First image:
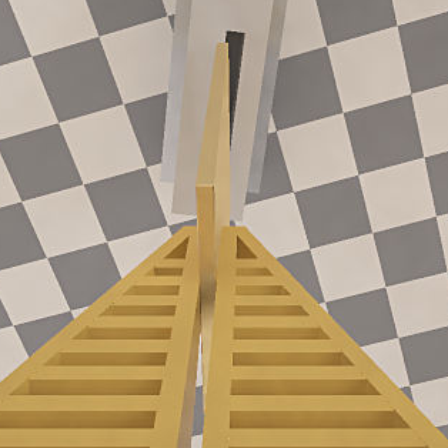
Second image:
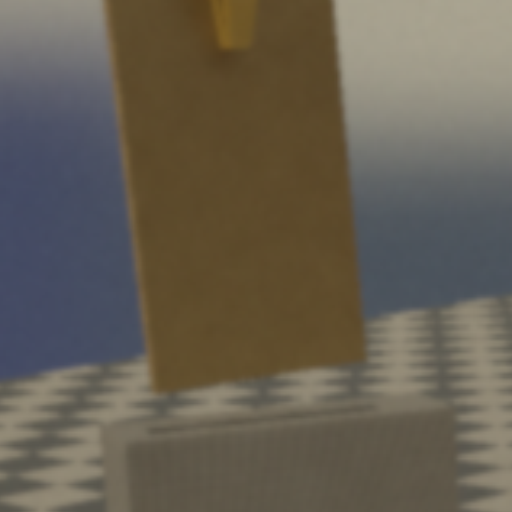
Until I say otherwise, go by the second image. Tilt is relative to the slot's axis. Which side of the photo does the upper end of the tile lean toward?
The left.
